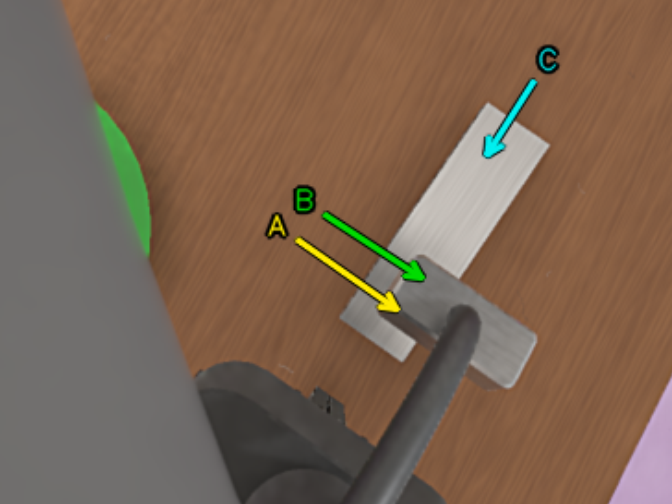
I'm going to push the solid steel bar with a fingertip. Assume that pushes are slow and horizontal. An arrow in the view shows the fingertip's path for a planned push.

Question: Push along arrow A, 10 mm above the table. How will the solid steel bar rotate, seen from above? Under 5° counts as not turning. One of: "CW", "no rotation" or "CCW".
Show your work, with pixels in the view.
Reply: The push goes from (298, 240) to (396, 309).
In the view, it goes mostly right.
The center of mass is at (443, 230).
The push's line passes below the center of mass.
Pushing right, below the center of mass, turns it counterclockwise.
Answer: CCW
